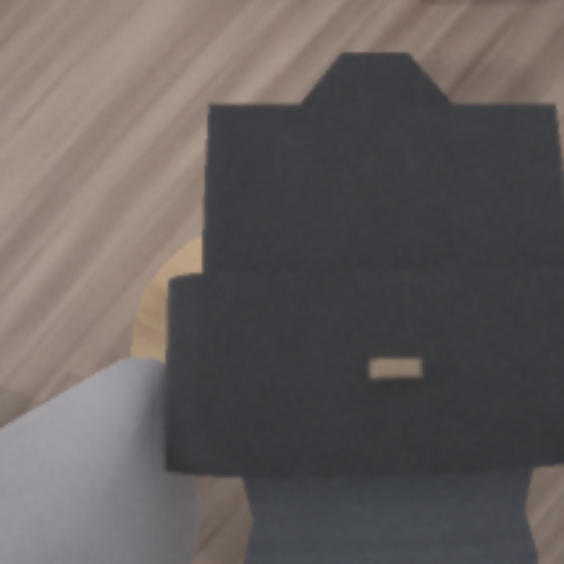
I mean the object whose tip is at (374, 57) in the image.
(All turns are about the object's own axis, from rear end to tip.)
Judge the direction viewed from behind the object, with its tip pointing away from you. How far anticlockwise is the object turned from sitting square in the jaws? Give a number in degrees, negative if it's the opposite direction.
-4
